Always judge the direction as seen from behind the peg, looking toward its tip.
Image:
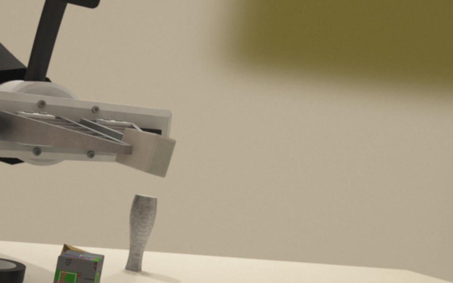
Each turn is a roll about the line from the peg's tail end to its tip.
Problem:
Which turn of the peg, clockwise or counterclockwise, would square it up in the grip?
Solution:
clockwise
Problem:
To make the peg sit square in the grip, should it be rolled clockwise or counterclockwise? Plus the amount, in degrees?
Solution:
clockwise, 13°
